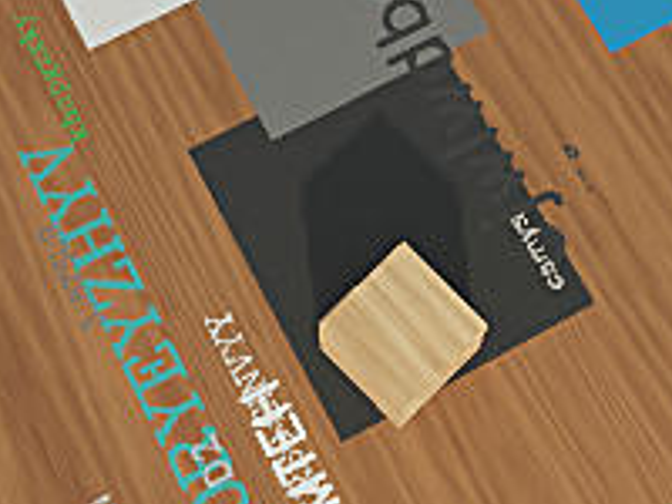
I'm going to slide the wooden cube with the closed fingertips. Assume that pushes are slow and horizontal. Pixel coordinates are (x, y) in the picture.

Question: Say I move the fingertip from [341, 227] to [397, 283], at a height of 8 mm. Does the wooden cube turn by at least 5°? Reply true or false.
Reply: true
